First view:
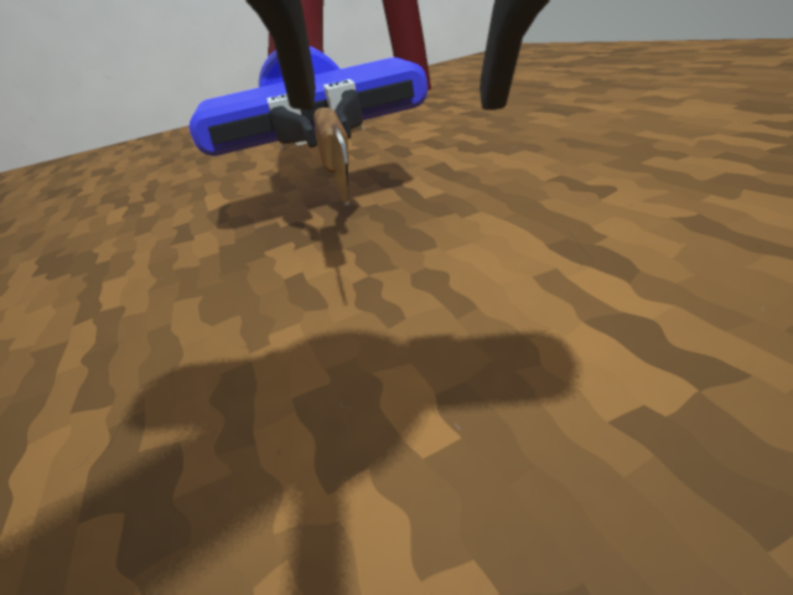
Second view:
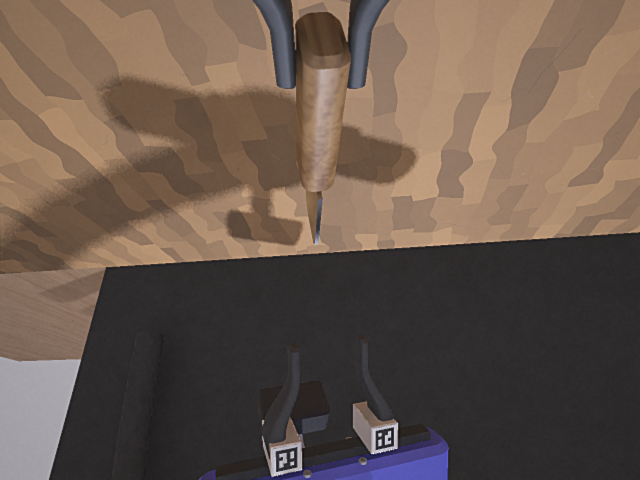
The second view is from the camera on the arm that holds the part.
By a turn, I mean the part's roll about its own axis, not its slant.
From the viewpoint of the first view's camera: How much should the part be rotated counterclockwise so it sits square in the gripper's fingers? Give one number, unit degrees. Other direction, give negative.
10.3
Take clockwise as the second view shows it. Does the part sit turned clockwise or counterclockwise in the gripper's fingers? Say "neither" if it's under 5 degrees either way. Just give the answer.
Counterclockwise
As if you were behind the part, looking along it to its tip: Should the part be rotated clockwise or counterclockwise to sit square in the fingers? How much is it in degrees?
Clockwise, 10.3 degrees
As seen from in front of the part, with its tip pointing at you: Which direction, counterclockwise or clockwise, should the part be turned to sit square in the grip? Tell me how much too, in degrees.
Counterclockwise, 10.3 degrees
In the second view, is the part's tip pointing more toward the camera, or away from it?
Away
